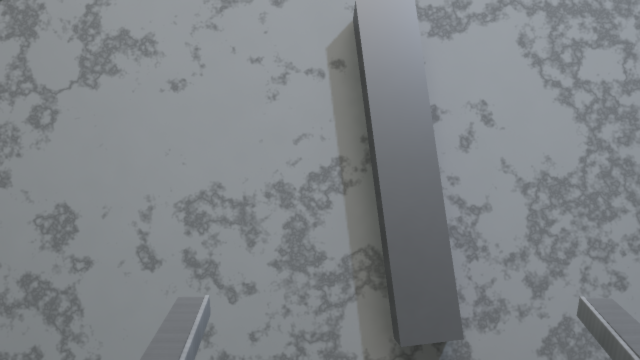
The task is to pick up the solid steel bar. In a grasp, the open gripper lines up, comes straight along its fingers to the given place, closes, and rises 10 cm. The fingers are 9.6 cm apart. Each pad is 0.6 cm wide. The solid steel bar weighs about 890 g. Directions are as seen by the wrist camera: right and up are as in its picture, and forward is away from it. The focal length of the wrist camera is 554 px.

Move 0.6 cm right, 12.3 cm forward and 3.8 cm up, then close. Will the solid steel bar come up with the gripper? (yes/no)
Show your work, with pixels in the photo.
Open fingertips: (272, 167) and (471, 168)
Their height above the table: 1.6 cm
Way in: clear.
The fingers overlap it by 1.0 cm from their tips.
Width at the pads: 2.8 cm
Once gripped, the pads press on it head-on.
Weight: about 890 g
Center of mass: (403, 166)
The pads can hold that.
Answer: yes

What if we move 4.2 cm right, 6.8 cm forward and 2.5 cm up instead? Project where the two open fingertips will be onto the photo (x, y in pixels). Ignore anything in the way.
(354, 200) and (605, 201)

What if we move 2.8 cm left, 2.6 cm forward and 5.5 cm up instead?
(137, 108) and (448, 109)

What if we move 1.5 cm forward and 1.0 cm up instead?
(220, 256) and (553, 257)
